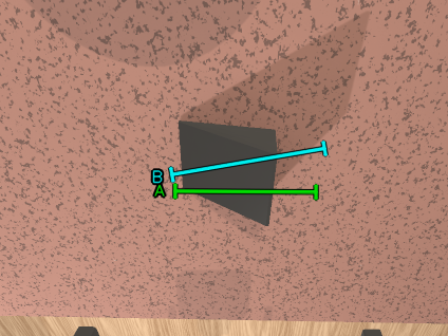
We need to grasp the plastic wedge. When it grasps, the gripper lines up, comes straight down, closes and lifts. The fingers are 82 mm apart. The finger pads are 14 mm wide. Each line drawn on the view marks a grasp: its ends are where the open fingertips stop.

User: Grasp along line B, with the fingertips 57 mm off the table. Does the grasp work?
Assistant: No
